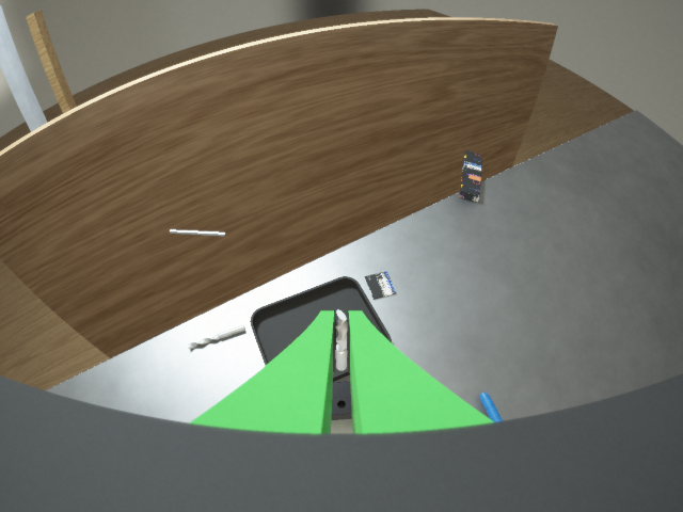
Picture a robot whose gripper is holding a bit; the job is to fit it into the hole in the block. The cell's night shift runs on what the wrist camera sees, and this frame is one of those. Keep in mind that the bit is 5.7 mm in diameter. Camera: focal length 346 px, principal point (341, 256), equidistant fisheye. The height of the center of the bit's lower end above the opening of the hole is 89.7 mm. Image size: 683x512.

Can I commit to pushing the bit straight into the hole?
Yes. It's lined up and straight, so push it straight in.
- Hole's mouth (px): (341, 404)
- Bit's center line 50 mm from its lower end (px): (341, 325)
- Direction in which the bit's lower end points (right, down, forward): [0.00, 0.62, 0.79]
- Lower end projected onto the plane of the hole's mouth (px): (341, 404)
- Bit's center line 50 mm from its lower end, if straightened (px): (341, 325)
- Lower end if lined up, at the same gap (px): (341, 366)
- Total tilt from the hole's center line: 0 degrees
